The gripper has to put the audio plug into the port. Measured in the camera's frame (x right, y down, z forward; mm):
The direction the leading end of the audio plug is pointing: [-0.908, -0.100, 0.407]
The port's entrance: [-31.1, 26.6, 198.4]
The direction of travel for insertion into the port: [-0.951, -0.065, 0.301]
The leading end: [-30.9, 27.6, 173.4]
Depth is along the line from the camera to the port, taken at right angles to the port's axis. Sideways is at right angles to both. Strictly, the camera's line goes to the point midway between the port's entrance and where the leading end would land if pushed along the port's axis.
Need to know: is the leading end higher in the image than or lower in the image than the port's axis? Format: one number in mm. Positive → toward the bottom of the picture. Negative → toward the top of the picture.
5.0
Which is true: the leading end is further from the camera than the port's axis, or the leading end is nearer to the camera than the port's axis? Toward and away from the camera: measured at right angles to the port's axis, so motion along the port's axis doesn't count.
nearer
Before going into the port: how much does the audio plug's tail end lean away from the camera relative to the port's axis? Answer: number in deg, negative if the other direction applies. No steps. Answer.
-6
